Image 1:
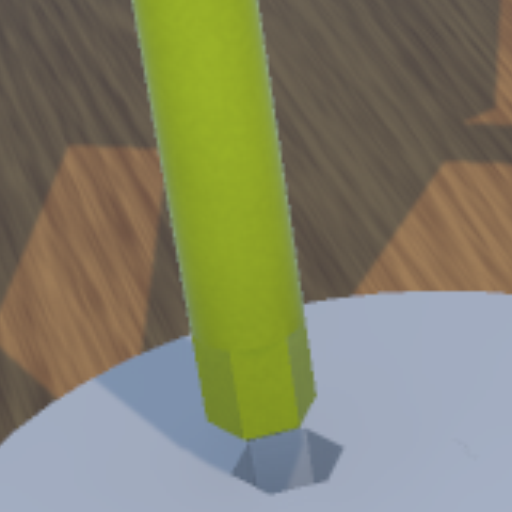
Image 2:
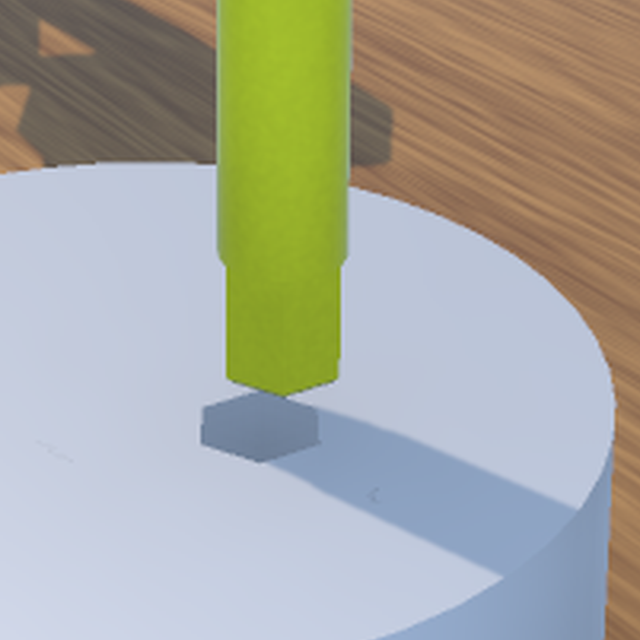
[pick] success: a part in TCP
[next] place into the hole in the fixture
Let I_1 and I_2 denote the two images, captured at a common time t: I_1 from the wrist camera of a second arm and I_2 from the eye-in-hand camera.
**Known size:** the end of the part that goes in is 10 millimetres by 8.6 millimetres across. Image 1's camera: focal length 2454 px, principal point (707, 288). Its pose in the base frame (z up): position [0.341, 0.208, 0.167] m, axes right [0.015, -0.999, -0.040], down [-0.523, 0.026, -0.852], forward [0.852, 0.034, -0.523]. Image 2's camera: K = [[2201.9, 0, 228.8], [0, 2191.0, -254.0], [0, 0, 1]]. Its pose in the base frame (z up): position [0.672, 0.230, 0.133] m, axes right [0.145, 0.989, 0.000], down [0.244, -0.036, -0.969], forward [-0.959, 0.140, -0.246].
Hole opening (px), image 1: (288, 460)
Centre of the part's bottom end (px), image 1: (262, 413)
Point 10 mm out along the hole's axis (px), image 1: (273, 368)
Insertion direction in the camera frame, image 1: [0.04, 0.85, 0.52]
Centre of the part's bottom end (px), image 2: (281, 368)
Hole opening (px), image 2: (259, 425)
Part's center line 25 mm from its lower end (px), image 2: (283, 66)
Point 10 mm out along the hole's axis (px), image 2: (260, 309)
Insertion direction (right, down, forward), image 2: [0.00, 0.97, 0.25]
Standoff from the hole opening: 5 mm
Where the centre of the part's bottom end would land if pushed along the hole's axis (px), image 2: (281, 426)
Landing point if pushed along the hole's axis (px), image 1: (270, 459)
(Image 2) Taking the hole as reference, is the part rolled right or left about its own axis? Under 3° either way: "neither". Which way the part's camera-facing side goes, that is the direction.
neither
